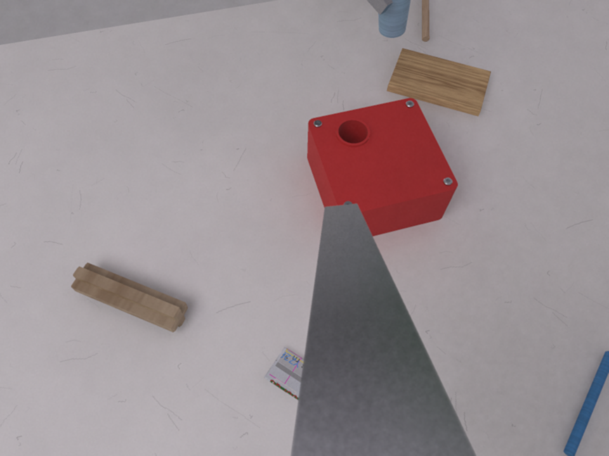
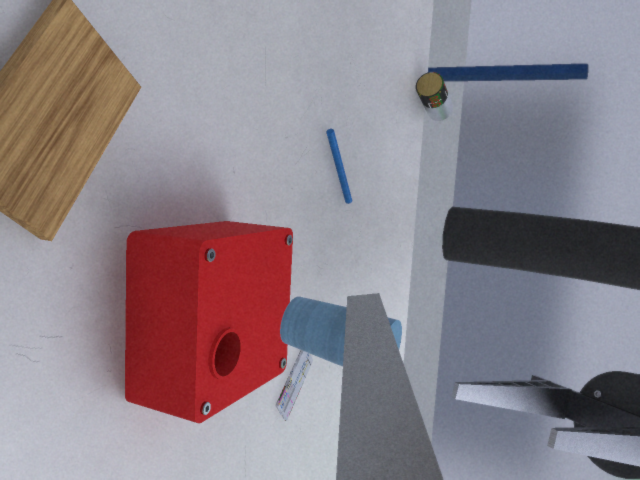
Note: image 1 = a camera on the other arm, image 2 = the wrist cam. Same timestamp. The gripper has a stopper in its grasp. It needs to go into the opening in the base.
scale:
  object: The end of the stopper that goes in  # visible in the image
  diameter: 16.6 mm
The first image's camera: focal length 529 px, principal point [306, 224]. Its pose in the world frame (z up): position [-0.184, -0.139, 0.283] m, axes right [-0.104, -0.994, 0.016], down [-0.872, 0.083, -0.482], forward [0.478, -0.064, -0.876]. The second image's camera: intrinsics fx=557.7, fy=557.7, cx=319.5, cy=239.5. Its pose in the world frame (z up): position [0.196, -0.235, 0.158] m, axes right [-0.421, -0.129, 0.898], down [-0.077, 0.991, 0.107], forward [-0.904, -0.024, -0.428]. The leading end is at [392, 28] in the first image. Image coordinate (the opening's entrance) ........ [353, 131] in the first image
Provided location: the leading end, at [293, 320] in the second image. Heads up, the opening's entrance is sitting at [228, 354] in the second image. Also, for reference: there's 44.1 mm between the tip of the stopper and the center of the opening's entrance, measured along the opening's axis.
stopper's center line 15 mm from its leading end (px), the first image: [393, 5]
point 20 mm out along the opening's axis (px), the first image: [356, 108]
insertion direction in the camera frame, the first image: [-0.02, 0.48, 0.88]
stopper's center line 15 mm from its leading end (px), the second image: [337, 333]
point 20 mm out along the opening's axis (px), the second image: [271, 364]
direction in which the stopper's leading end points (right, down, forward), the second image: [-0.88, -0.21, 0.43]
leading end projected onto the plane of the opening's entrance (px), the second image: [178, 298]
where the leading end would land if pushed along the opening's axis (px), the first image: [381, 85]

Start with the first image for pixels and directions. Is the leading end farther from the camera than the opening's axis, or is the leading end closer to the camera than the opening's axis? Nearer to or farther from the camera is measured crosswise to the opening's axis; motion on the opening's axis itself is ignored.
farther

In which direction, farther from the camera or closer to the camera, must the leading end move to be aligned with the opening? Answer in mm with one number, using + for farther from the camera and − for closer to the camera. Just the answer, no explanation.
-40

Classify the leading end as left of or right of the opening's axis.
right

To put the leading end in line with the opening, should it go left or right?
left

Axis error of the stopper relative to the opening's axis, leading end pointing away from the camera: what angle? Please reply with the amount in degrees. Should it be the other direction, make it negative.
1

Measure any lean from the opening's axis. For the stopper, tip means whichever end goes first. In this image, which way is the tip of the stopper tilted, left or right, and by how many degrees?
Right, 6 degrees

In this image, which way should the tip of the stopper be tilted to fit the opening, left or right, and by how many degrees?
Left, 6 degrees

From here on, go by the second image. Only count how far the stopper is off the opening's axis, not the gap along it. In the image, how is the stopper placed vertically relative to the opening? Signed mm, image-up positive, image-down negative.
+16 mm

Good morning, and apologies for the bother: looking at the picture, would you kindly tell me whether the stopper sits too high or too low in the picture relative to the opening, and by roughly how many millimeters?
Too high, by 16 mm
